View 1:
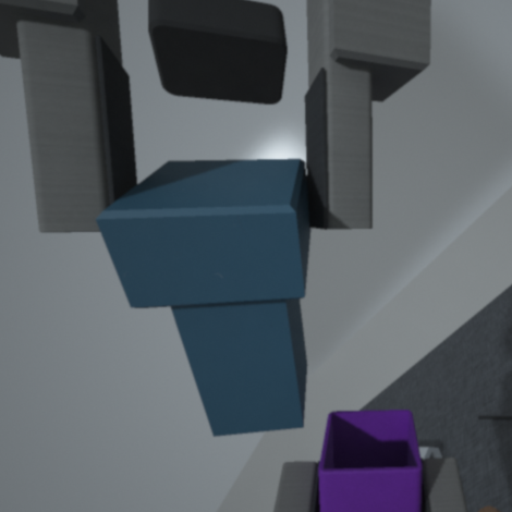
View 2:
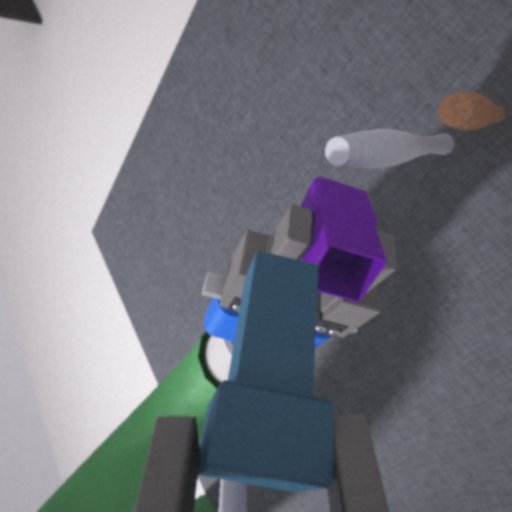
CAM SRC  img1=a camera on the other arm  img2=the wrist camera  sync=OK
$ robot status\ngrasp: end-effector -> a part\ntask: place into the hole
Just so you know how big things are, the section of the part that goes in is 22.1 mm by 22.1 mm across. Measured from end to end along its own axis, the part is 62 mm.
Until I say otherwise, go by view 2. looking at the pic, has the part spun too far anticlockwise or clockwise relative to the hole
anticlockwise
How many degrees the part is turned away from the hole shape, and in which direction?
5° counterclockwise
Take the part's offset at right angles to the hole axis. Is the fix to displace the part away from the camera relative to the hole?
Yes
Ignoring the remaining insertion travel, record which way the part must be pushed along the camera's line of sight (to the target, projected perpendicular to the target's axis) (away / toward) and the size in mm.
Away, 16 mm
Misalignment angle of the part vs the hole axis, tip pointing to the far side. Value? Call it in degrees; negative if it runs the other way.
-16
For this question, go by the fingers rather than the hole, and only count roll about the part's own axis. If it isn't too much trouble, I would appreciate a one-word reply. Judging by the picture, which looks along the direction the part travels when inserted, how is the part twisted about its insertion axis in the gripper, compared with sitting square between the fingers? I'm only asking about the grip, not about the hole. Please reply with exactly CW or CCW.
CW
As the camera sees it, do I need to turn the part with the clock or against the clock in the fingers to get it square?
against
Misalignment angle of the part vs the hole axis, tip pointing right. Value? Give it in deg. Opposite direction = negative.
8
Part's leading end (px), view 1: (265, 397)
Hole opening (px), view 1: (370, 436)
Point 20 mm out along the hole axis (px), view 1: (370, 371)
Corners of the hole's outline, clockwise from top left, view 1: (332, 412), (408, 411), (417, 466), (323, 469)
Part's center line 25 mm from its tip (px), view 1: (250, 326)
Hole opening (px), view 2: (344, 274)
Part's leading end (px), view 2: (279, 271)
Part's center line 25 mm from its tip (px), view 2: (272, 340)
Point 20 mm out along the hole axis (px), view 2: (352, 315)
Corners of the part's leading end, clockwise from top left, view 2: (256, 250), (318, 264), (300, 290), (244, 278)
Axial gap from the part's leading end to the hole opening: 11 mm
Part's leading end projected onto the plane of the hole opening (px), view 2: (279, 250)
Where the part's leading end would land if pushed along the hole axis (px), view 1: (267, 432)
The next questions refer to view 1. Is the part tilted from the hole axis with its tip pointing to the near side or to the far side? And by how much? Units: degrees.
Far side, 18°
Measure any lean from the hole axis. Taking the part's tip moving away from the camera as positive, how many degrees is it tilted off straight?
18°
